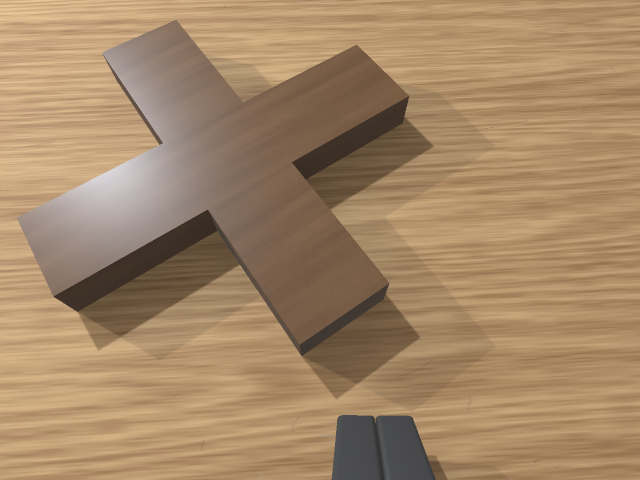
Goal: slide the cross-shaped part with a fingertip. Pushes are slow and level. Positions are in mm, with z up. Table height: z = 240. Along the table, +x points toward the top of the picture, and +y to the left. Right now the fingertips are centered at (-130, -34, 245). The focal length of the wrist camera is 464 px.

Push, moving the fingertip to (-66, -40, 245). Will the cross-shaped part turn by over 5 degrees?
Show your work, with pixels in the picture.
The push goes from (374, 436) to (382, 214).
In the picture, it goes mostly up.
The center of mass is at (230, 165).
The push's line passes right of the center of mass.
Pushing up, right of the center of mass, turns it counterclockwise.
Answer: Yes
